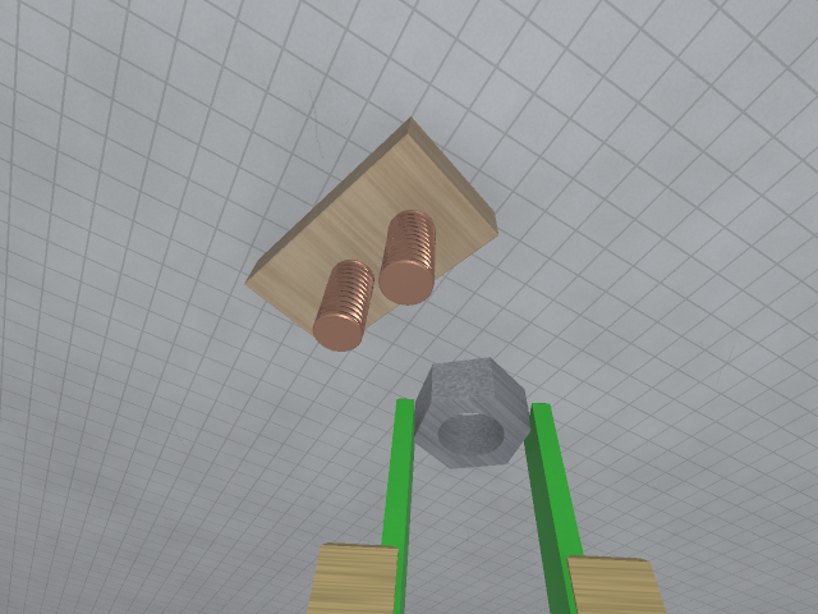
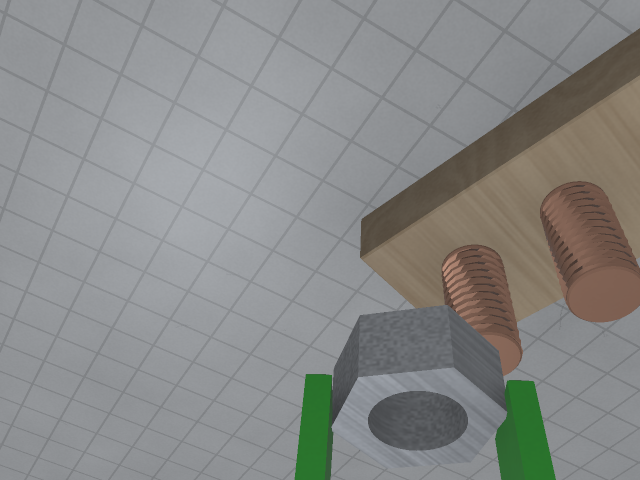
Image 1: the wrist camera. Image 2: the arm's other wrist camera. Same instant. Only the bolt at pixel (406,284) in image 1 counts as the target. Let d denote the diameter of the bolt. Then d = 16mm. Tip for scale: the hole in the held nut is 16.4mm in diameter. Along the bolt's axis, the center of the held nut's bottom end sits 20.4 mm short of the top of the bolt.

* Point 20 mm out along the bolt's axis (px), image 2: [498, 434]
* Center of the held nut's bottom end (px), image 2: [414, 358]
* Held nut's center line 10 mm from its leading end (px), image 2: [416, 404]
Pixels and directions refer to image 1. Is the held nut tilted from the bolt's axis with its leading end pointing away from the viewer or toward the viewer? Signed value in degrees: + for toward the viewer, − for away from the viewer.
-2
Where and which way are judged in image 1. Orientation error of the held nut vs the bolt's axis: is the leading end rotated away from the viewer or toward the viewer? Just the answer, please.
Away
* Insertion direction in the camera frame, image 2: [0.06, -0.62, 0.79]
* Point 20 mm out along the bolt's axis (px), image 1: [400, 331]
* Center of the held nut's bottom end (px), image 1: [468, 394]
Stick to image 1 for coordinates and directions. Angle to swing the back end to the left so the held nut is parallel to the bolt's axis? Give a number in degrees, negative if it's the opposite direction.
0
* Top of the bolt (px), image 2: [486, 358]
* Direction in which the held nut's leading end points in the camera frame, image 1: [0.06, -0.59, 0.81]
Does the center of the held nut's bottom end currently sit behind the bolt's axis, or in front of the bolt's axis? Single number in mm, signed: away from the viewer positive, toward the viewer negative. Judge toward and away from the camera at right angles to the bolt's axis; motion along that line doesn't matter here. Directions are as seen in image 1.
21.5
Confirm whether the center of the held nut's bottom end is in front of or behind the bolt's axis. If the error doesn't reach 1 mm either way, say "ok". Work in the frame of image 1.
Behind
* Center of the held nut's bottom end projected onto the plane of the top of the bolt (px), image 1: [466, 343]
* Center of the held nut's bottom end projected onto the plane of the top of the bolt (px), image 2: [410, 282]
